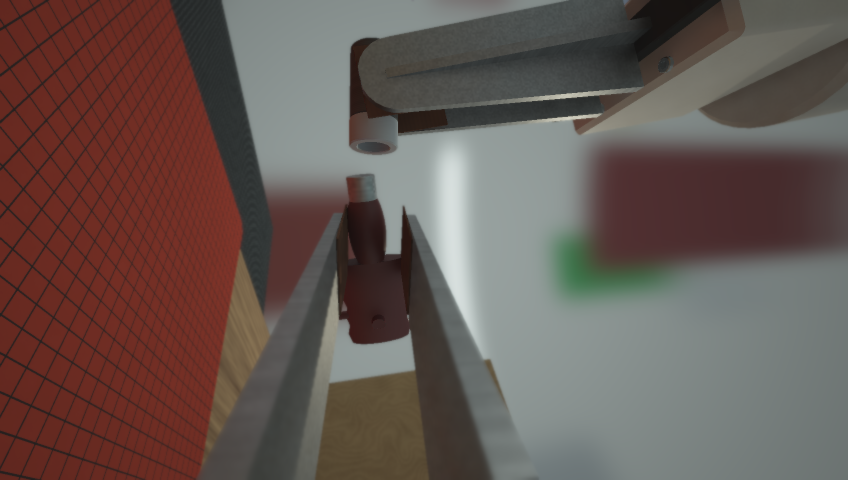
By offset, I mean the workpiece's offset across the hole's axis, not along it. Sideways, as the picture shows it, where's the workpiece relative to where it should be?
Too far left
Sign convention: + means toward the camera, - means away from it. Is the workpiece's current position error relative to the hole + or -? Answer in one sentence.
The error is +.
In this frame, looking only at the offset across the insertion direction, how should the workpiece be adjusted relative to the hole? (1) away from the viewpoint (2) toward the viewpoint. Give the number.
1
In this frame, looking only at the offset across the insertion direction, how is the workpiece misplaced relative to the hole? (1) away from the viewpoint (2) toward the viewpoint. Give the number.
2
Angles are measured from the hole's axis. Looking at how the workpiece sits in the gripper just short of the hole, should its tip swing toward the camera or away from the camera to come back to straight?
Its tip should swing 20° away from the camera.
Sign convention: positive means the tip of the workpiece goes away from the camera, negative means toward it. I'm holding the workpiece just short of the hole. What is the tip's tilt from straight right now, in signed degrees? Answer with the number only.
-20
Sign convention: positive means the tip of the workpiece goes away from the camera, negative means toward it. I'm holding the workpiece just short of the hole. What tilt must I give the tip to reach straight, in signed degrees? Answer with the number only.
20
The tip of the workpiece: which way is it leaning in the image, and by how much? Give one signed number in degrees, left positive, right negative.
8°
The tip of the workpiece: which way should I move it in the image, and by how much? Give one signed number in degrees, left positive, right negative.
-8°
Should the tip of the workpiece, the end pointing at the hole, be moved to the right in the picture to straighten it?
Yes
